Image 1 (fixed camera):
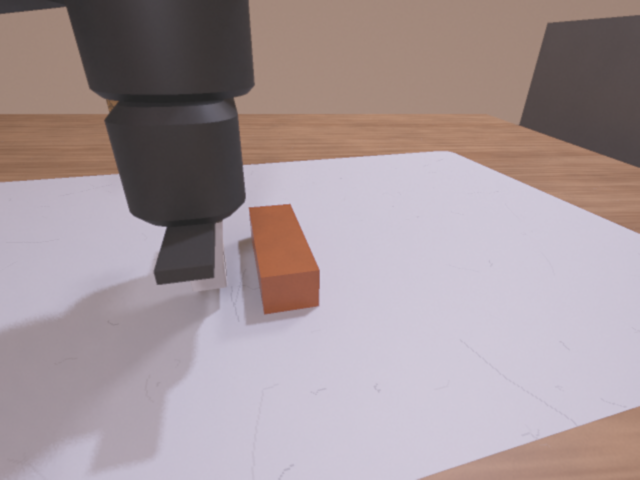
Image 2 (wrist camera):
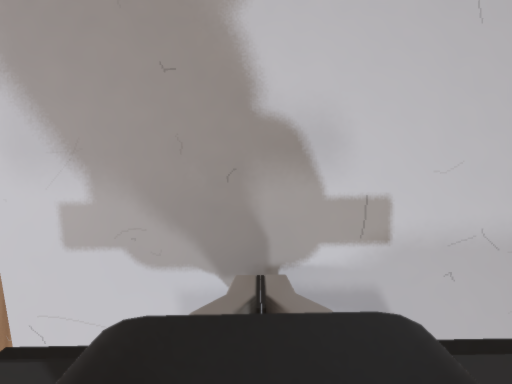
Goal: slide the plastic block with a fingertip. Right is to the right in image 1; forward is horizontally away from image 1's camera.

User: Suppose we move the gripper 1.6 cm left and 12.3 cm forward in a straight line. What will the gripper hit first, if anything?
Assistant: Nothing
